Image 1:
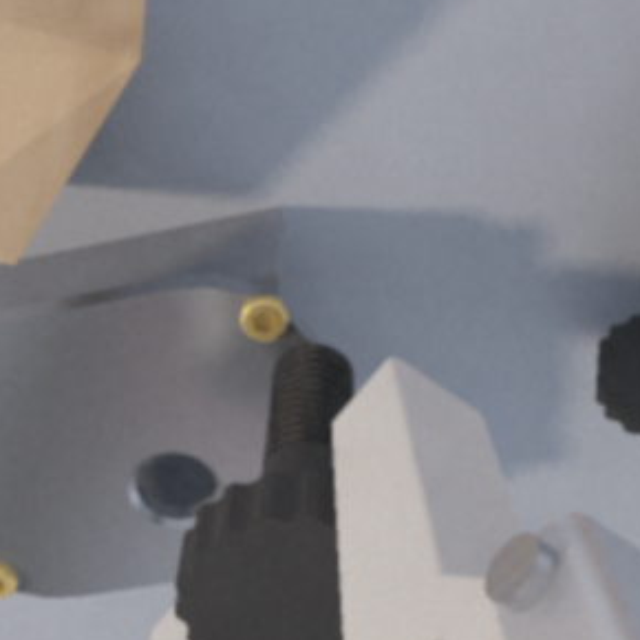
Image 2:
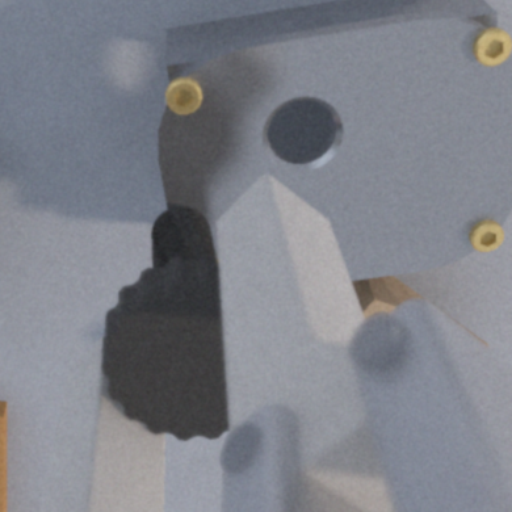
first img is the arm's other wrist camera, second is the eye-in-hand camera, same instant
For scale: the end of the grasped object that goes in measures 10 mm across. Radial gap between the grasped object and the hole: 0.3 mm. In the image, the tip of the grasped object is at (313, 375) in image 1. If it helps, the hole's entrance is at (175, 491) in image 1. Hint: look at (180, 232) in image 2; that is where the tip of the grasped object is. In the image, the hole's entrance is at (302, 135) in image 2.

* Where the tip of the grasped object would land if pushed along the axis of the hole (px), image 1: (313, 373)
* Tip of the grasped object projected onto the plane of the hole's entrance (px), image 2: (180, 230)
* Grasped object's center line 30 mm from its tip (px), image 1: (302, 547)
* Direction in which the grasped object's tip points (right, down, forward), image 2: [-0.03, -0.48, 0.88]
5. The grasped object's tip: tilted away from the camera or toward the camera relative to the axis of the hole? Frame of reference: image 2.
Away
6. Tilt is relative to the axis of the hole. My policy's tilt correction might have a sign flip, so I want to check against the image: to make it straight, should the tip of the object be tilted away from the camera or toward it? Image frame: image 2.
The tip should be tilted toward the camera.
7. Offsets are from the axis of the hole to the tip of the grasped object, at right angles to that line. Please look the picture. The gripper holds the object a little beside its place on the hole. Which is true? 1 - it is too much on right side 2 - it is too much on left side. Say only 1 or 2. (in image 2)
2
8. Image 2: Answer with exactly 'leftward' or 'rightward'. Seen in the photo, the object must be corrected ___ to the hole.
rightward
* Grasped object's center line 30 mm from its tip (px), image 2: (192, 328)
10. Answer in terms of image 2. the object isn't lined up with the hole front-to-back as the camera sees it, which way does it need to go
forward, toward the camera
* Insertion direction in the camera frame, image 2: [0.00, -0.53, 0.85]
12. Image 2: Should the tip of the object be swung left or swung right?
It should be swung right.
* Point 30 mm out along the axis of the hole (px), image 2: (334, 230)
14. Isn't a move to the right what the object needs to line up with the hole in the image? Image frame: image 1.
No
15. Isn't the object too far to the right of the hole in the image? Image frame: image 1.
Yes
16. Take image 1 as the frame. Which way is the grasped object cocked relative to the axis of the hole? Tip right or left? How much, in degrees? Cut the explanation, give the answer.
Right, 1°
